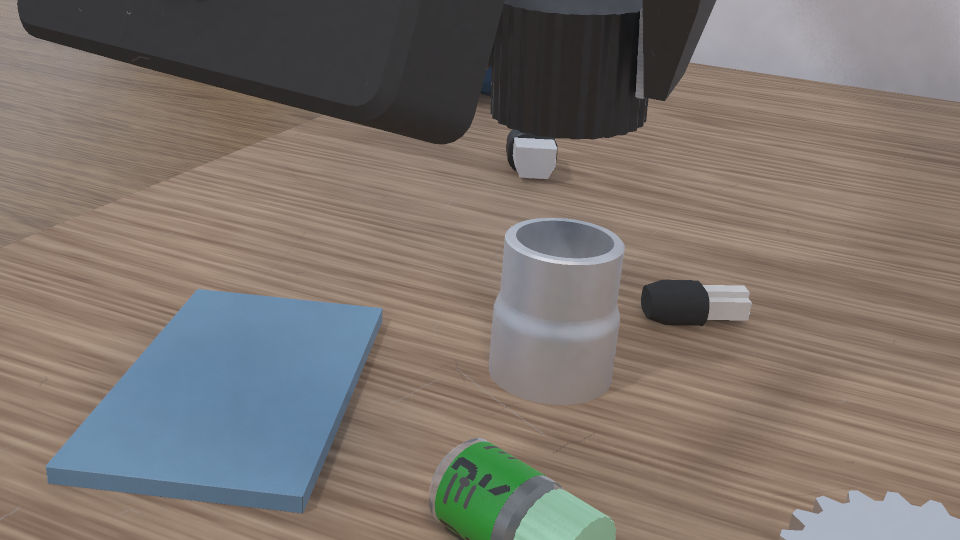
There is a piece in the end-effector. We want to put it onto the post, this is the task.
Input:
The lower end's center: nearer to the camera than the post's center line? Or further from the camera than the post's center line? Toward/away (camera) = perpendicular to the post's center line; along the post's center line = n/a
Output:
nearer
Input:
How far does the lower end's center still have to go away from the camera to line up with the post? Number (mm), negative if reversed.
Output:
+8.2
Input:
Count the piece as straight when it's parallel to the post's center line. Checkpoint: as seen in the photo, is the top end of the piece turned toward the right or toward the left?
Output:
left
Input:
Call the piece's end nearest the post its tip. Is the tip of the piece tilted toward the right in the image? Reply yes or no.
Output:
yes
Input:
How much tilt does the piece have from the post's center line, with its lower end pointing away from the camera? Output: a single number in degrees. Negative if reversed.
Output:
+3
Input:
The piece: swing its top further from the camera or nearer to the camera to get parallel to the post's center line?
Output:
further
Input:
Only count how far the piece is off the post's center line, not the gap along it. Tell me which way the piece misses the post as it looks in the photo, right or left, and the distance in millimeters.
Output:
Left, 2.8 millimeters
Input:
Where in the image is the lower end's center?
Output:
(567, 114)
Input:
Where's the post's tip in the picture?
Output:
(564, 238)
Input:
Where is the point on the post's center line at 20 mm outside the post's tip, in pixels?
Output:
(572, 169)
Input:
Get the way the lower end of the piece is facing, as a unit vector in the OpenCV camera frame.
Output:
[-0.02, 0.90, 0.44]
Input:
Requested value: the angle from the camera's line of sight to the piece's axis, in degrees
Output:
73 degrees
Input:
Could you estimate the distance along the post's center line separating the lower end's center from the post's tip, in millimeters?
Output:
37.0 mm
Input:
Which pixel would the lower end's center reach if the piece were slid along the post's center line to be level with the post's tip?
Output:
(553, 248)
